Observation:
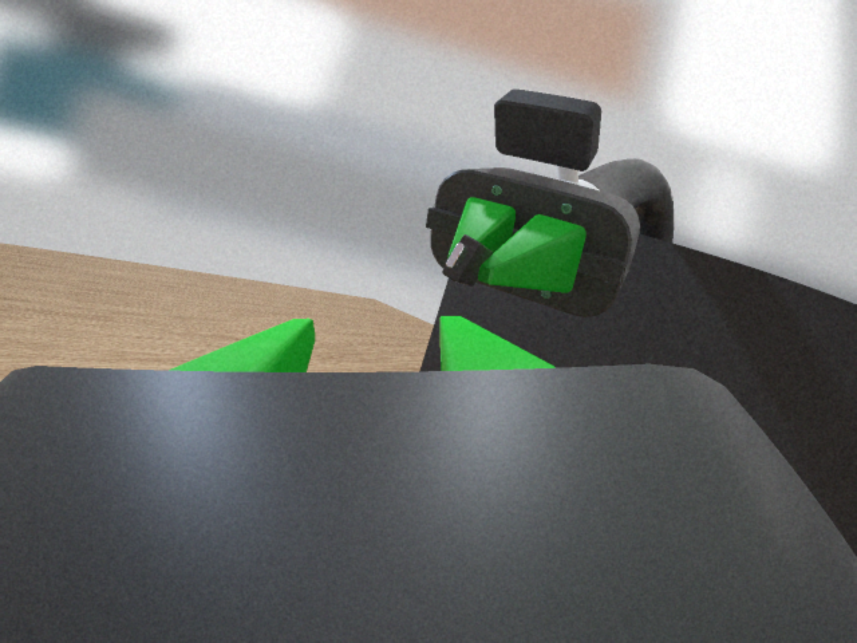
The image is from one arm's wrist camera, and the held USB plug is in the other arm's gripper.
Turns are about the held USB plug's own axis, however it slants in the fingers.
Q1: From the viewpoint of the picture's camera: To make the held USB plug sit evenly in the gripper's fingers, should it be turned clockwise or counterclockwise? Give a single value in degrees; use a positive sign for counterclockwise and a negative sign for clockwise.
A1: 13

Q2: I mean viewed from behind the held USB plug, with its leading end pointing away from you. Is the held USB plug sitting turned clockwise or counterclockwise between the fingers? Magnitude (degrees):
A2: Counterclockwise, 13°
